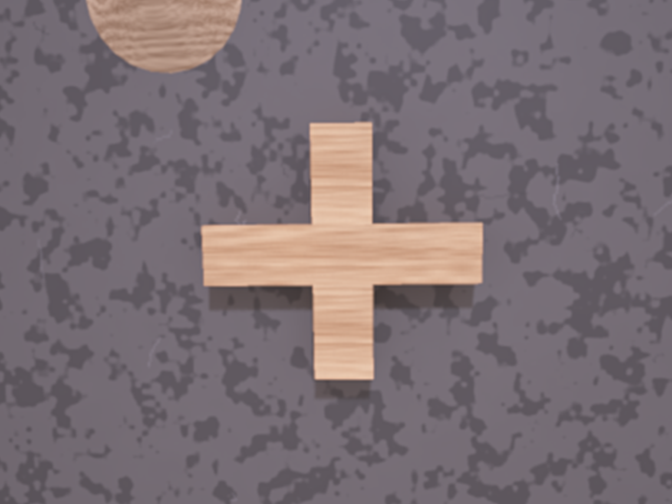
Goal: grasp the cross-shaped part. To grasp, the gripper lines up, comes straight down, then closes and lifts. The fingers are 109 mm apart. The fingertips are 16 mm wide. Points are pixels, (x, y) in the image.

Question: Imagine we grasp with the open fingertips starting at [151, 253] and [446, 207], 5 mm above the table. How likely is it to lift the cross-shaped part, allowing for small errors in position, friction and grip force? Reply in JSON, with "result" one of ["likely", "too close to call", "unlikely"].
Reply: {"result": "too close to call"}
